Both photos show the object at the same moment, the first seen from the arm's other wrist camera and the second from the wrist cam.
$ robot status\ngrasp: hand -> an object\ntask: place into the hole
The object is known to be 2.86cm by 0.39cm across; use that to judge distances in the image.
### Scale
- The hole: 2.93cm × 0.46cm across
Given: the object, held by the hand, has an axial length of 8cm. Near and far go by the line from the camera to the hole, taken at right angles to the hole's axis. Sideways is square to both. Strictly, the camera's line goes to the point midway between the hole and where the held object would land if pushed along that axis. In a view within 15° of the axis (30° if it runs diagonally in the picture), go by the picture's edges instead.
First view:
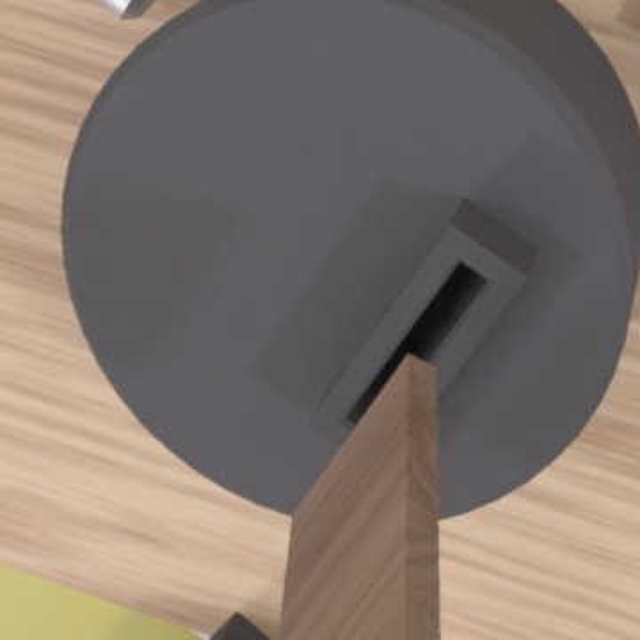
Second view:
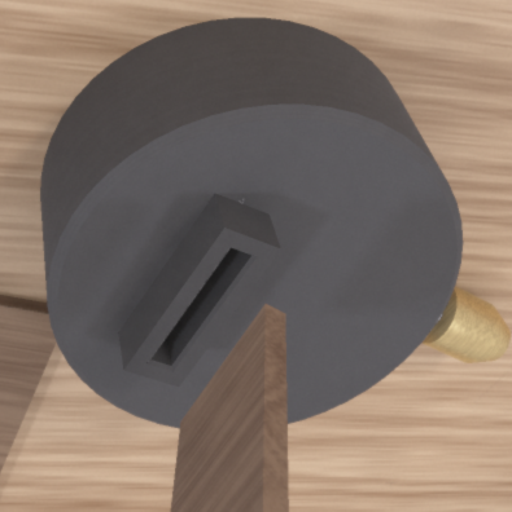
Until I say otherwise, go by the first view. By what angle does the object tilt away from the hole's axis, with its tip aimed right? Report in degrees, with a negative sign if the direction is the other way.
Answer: -14

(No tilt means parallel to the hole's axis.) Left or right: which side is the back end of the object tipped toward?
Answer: Right

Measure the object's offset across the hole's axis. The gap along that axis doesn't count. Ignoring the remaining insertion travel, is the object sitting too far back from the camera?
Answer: Yes.

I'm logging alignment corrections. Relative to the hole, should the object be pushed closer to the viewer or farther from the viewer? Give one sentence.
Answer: It should be pushed closer to the viewer.

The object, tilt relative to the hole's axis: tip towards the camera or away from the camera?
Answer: Towards

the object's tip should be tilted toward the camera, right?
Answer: no

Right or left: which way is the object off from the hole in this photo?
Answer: It's off to the left.
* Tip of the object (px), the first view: (362, 442)
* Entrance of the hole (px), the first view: (414, 353)
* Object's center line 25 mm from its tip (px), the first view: (354, 583)
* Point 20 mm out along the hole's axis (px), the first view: (379, 422)
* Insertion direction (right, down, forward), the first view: [0.21, -0.28, 0.94]
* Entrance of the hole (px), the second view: (200, 310)
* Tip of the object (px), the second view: (231, 368)
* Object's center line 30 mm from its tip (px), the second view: (224, 494)
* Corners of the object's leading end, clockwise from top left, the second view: (265, 302), (285, 312), (200, 430), (180, 421)
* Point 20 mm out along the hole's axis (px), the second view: (218, 389)
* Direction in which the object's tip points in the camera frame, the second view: [0.00, -0.42, 0.91]
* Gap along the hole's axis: 19.0 mm
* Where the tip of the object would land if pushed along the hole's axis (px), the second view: (213, 294)
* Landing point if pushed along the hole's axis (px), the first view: (396, 375)
